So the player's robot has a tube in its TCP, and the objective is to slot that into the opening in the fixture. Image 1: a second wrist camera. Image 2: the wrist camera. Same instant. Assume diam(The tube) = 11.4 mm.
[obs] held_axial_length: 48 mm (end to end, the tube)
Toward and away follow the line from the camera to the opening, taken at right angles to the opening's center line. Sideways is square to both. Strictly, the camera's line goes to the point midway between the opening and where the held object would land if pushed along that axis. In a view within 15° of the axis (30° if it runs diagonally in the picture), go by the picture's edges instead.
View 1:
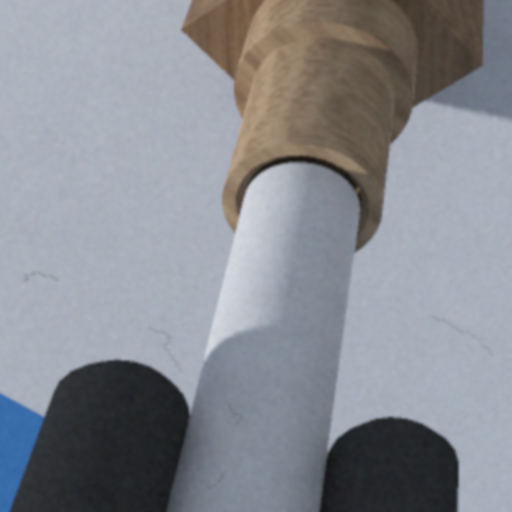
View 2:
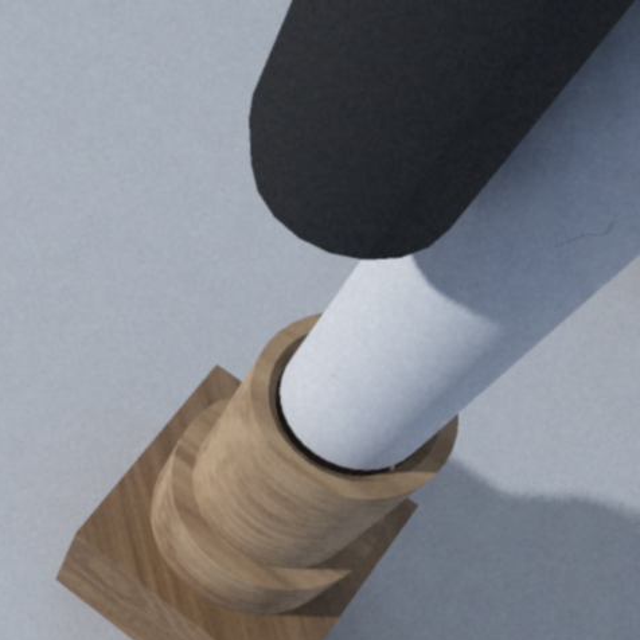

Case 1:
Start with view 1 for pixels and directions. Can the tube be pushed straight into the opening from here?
Yes. It's lined up and straight, so guide it straight in.
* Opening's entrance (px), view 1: (302, 206)
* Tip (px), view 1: (302, 207)
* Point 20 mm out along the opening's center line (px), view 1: (270, 374)
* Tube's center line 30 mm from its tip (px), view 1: (249, 481)
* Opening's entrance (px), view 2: (354, 402)
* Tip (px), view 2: (355, 400)
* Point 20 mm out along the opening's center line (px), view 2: (496, 244)
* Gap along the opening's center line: 0.2 mm
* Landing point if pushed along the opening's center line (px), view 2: (354, 401)
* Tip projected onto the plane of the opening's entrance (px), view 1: (302, 206)

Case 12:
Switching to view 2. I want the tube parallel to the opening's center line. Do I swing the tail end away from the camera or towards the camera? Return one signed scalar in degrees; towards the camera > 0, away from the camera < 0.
0

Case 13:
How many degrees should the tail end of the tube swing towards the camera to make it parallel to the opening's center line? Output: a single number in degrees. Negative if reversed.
0
